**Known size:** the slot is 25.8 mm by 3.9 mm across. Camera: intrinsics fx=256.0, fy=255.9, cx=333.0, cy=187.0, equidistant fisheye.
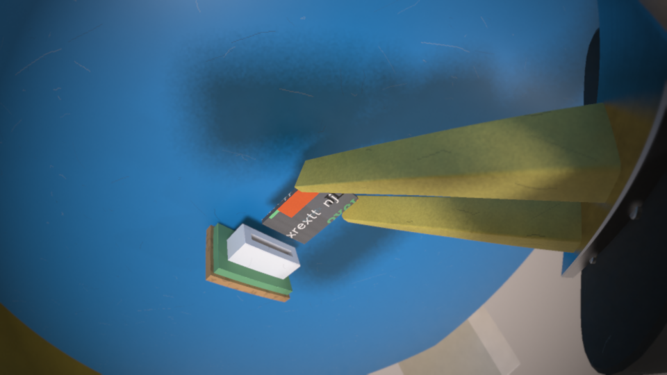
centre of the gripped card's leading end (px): [283, 233]
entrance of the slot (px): [272, 245]
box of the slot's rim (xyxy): [250, 233, 292, 256]
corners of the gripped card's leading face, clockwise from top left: [261, 220], [303, 240], [304, 244], [261, 224]
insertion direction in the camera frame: [-0.72, 0.66, 0.22]
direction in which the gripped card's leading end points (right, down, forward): [-0.73, 0.64, 0.24]
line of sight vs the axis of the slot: 58°
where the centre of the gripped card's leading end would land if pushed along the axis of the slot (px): [262, 252]
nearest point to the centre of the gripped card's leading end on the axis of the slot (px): [293, 227]
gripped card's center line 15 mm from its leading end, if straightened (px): [308, 210]
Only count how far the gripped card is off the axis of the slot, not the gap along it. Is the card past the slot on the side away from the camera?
No
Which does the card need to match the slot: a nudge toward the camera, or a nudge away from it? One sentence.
It needs a nudge away from the camera.
